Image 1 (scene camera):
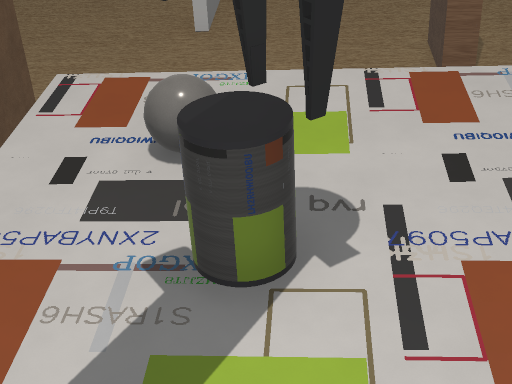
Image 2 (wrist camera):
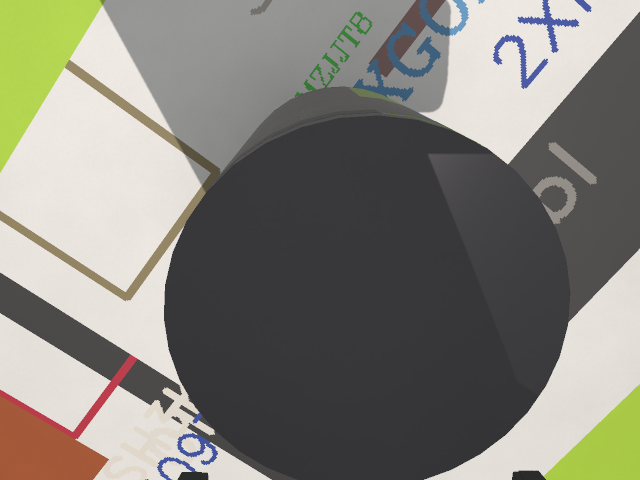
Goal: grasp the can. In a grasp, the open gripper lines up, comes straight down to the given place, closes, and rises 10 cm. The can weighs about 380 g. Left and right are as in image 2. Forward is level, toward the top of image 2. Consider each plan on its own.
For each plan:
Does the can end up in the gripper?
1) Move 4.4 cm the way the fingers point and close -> No.
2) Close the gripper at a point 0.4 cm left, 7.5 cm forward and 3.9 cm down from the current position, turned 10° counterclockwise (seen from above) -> No.
